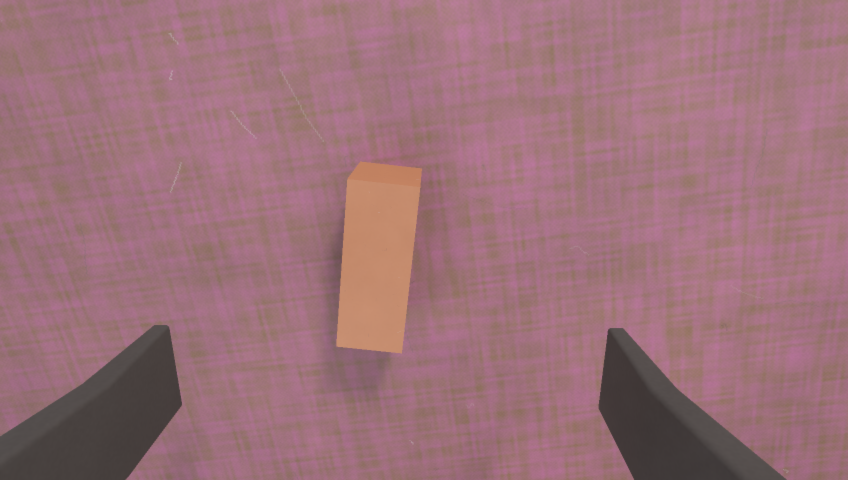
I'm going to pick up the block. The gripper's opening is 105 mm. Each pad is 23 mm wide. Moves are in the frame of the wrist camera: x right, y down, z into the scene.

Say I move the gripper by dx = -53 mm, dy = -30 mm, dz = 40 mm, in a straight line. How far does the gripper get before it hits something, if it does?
About 64 mm
